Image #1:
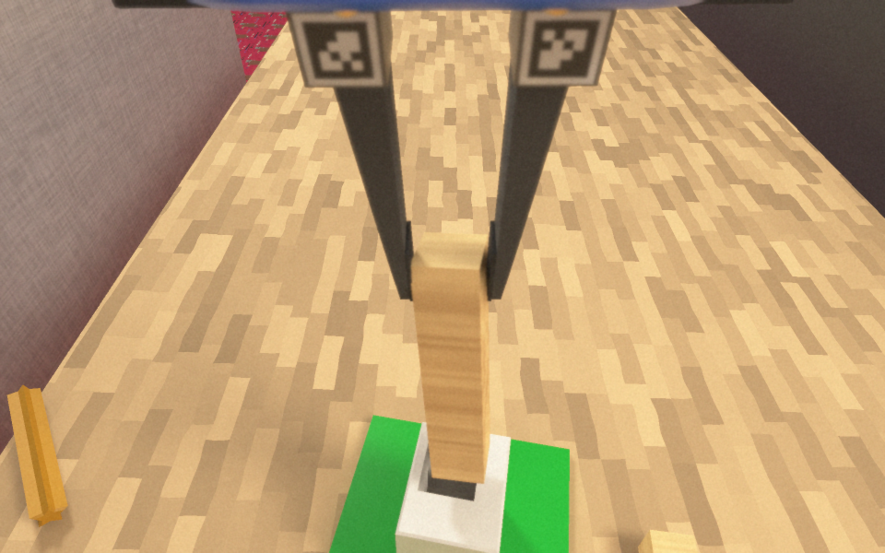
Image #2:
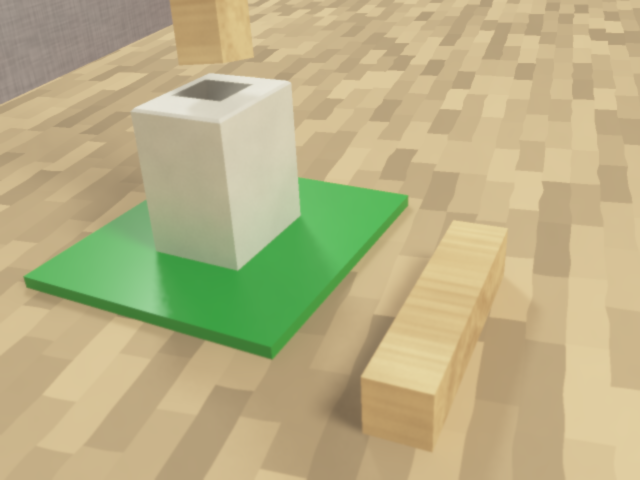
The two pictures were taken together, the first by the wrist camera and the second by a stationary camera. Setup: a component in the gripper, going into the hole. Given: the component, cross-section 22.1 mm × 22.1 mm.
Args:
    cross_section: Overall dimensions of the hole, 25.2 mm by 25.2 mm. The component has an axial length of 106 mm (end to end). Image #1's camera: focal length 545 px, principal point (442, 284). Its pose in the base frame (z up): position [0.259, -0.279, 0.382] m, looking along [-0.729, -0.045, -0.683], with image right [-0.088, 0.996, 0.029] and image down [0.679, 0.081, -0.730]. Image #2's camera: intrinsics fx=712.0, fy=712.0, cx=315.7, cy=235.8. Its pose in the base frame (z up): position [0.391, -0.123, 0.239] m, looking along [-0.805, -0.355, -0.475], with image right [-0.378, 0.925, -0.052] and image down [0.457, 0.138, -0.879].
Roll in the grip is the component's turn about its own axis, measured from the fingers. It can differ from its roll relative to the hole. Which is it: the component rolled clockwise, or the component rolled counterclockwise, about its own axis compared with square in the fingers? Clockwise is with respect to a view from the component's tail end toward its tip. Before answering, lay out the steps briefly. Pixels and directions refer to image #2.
Across its tip, its midline runs from (195, 62) to (239, 60)
Square in the fingers, that would run from (193, 62) to (241, 59)
So it's rolled about 10° clockwise
Final answer: clockwise
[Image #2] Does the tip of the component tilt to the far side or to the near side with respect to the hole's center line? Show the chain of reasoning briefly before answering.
If it were straight, the component would be seen about 76° from end-on
It's seen about 86° from end-on
Its tail end leans 86 - 76 = 10° to the far side, so its tip points to the near side
Final answer: near side
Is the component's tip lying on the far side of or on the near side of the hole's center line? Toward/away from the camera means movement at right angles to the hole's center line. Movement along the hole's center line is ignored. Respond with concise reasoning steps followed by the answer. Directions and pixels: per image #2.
Image #2: tip at (216, 61), hole at (212, 89)
Image #1: tip at (461, 459), hole at (450, 469)
Let g be the gap along the axis, d the offset away from image #2's camera, and s the offset to the right in image #2
s ≈ 3.2 mm
In image #2 it looks 11.3 mm out along the axis: 0.96 g + 0.28 d = 11.3
In image #1 it looks 4.7 mm out along the axis: 0.47 g + 0.76 d + 0.45 s = 4.7
Solving: g = 12.8 mm, d = -3.6 mm
Final answer: near side
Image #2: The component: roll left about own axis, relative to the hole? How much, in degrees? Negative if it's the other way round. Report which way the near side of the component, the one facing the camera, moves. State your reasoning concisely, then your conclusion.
Across its tip, its midline runs from (195, 62) to (239, 60)
Matched to the hole, that would run from (195, 62) to (239, 60)
So it's rolled about 0°
Final answer: 0
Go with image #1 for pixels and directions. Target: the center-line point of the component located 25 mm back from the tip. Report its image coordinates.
(459, 419)
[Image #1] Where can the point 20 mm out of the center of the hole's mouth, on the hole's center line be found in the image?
(452, 446)
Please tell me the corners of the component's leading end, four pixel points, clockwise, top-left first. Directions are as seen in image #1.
(441, 436), (490, 441), (484, 484), (432, 477)
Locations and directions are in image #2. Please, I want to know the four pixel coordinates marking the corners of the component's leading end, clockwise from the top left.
(178, 65), (211, 59), (253, 57), (223, 63)
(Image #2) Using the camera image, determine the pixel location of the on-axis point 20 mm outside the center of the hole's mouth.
(206, 42)
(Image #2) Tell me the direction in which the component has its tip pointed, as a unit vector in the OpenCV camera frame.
[0.09, 0.95, 0.31]
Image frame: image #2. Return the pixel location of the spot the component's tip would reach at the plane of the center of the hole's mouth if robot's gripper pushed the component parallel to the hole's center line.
(220, 91)
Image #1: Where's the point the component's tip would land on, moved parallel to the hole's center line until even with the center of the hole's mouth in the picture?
(460, 473)
